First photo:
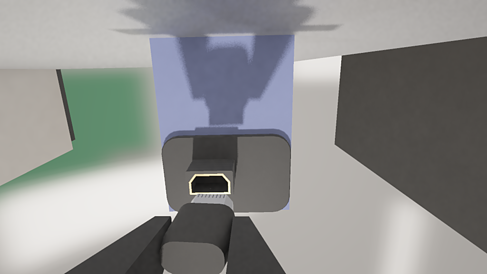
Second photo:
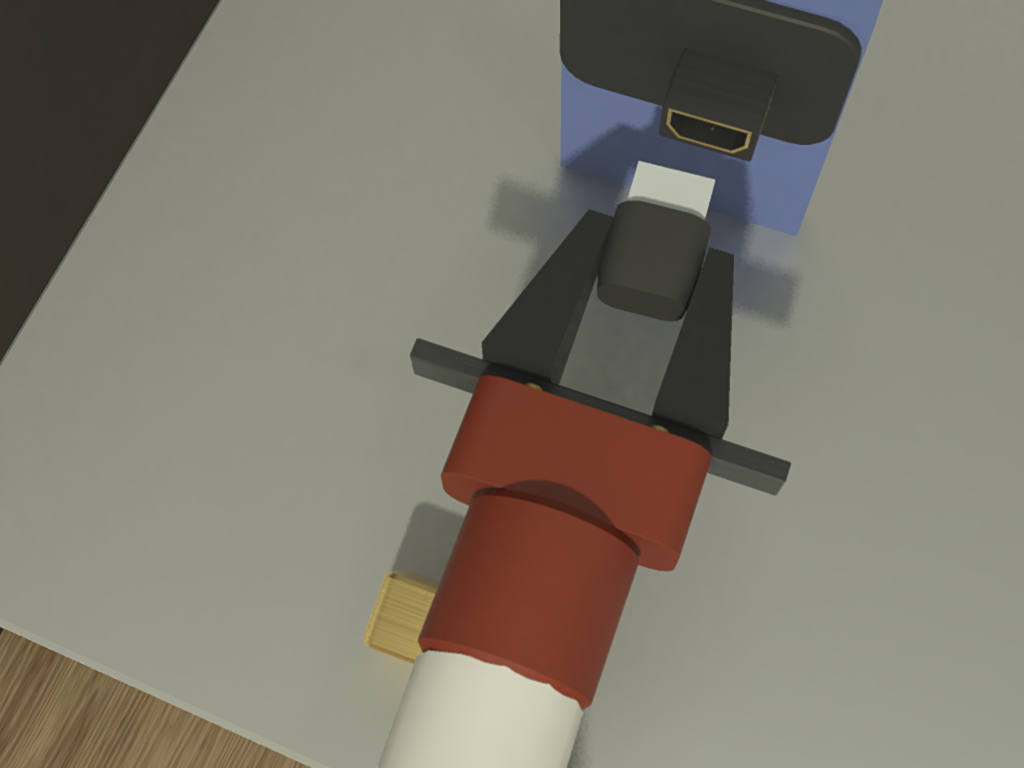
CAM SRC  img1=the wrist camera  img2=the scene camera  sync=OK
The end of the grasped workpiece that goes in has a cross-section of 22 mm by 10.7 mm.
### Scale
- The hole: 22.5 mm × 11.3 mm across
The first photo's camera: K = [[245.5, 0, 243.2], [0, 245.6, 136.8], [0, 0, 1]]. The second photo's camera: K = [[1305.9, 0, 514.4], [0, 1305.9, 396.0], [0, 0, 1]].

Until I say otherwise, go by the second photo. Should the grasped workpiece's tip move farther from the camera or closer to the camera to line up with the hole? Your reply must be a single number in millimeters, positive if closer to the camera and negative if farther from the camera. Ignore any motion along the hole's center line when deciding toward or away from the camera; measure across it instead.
-1.4
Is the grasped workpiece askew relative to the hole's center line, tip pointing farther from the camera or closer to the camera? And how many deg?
0.6° farther
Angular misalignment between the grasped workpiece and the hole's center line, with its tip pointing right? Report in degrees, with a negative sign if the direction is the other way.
-3.7
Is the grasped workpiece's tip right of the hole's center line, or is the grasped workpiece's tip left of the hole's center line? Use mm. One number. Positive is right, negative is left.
-4.2
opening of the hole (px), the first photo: (209, 184)
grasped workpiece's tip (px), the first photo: (212, 202)
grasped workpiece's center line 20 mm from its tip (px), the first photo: (204, 226)
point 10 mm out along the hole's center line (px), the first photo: (207, 192)
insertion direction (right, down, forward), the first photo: [0.01, -0.27, 0.96]
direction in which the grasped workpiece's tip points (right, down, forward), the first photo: [0.07, -0.27, 0.96]
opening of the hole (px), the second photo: (707, 132)
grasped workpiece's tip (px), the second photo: (675, 179)
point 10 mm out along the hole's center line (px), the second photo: (697, 161)
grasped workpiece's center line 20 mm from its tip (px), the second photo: (658, 240)
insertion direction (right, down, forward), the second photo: [0.34, -0.88, 0.33]
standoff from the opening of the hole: 18.7 mm
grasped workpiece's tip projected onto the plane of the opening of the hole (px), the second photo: (694, 125)
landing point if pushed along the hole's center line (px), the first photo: (216, 186)
